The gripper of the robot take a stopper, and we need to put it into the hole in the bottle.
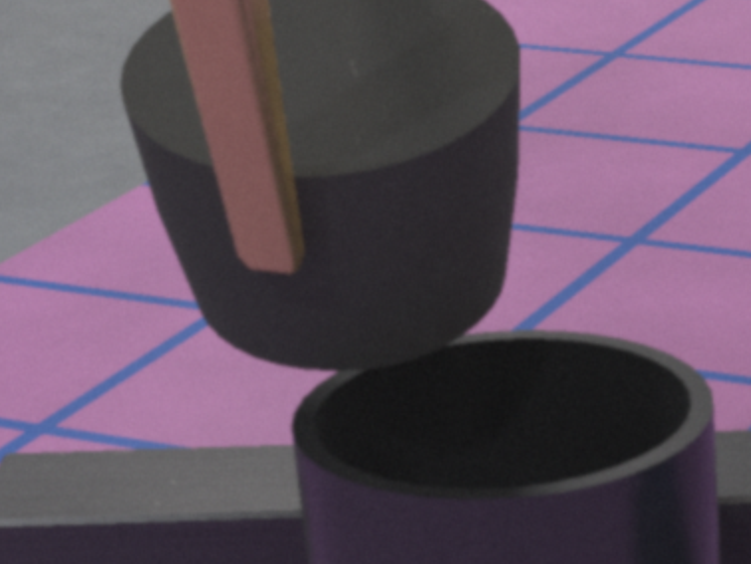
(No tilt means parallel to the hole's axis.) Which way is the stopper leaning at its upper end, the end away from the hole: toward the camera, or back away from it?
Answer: Toward the camera

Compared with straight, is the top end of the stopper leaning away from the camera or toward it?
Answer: Toward

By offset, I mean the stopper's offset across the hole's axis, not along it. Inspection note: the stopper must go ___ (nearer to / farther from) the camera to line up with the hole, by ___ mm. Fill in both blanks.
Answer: Nearer to, 19 mm

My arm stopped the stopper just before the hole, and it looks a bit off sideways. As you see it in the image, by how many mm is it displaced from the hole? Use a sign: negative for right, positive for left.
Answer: +13 mm

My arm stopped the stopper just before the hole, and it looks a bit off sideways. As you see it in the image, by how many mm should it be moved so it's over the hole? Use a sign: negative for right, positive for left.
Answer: -13 mm
